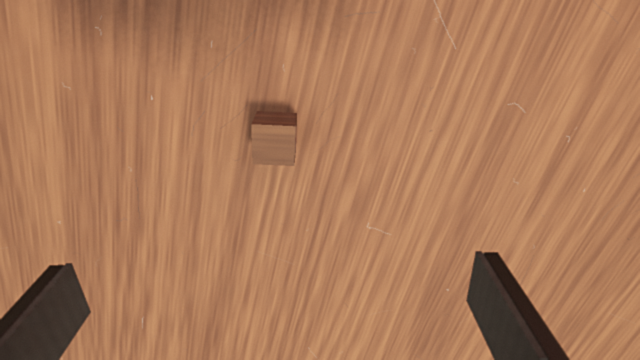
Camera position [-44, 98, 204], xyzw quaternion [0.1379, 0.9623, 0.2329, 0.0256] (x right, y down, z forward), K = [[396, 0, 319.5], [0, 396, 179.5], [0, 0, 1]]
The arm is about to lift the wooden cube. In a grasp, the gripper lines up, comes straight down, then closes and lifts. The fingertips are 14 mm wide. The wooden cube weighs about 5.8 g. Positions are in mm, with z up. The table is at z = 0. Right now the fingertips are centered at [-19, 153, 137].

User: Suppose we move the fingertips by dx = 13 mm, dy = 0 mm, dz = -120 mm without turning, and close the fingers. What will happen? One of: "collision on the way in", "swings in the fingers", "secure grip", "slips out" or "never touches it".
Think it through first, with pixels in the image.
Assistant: Open fingertips: [185, 124] and [358, 119]
Their height above the table: 17 mm
Way in: clear.
The fingers overlap it by 4 mm from their tips.
Width at the pads: 21 mm
Once gripped, the pads press on it head-on.
Weight: about 5.8 g
Center of mass: [275, 138], 8 mm horizontally from the middle of where it's gripped
The pads can hold that.
Answer: secure grip

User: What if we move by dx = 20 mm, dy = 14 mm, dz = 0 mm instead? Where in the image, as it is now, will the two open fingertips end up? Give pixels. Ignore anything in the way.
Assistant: [38, 348] and [392, 337]

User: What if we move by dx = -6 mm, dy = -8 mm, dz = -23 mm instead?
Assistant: [132, 198] and [458, 188]
